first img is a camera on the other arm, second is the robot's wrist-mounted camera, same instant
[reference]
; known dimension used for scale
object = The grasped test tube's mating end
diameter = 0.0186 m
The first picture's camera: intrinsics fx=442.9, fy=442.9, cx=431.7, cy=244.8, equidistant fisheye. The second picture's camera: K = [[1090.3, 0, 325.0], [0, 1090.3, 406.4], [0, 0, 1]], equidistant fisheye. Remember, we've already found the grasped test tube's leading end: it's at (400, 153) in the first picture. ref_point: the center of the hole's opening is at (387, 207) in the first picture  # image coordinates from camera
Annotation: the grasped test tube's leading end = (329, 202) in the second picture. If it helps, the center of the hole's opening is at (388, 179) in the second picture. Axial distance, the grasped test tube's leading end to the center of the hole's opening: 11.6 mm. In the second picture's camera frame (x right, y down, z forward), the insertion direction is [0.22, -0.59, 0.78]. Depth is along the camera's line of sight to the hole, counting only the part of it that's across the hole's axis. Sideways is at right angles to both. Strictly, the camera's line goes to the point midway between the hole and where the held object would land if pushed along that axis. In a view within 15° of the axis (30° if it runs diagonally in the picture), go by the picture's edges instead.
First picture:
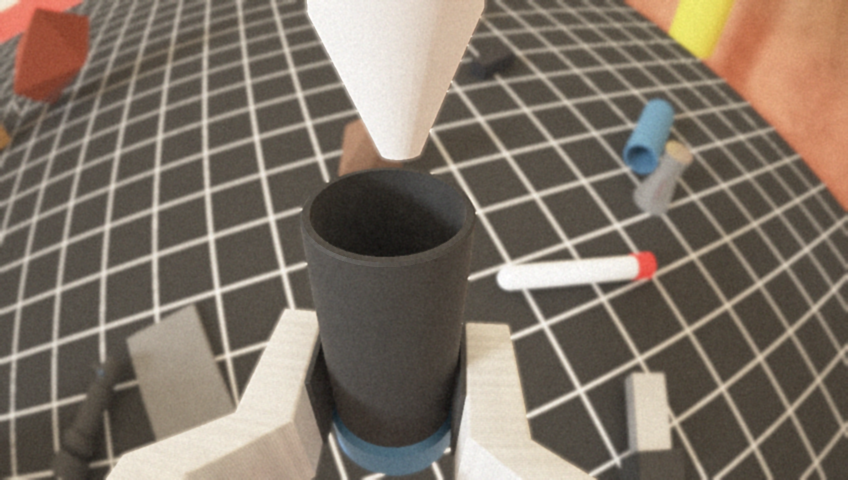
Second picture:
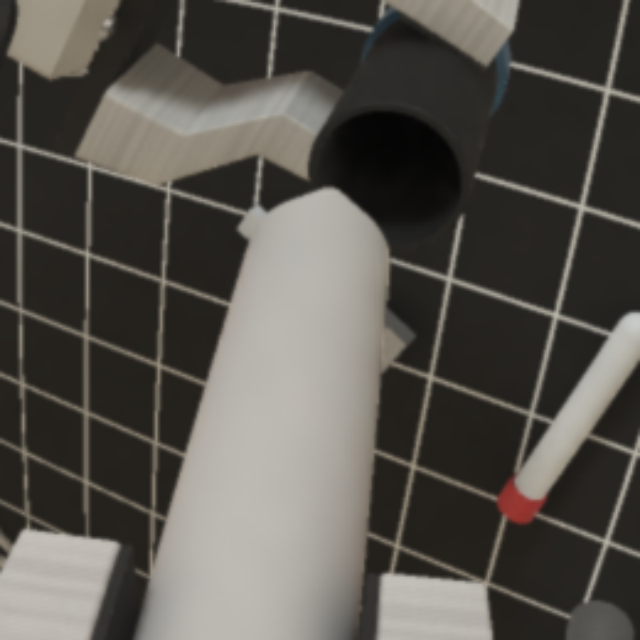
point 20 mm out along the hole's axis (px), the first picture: (387, 69)
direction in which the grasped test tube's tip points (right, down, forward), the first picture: [0.01, 0.86, 0.51]
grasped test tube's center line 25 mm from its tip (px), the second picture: (312, 293)
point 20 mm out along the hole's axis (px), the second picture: (362, 240)
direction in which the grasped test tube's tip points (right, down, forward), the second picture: [0.09, -0.61, 0.79]
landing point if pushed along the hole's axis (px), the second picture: (346, 169)
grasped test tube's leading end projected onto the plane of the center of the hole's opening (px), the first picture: (400, 233)

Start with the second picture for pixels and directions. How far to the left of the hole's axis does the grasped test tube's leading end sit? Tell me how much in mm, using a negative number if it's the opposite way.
6

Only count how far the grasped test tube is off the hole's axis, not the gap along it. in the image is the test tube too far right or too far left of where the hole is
too far left

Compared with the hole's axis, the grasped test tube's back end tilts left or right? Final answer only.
right

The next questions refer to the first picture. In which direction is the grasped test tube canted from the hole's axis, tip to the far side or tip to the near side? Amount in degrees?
7.3 degrees to the near side

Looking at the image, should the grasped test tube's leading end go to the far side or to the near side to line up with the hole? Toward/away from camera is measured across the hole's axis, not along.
far side
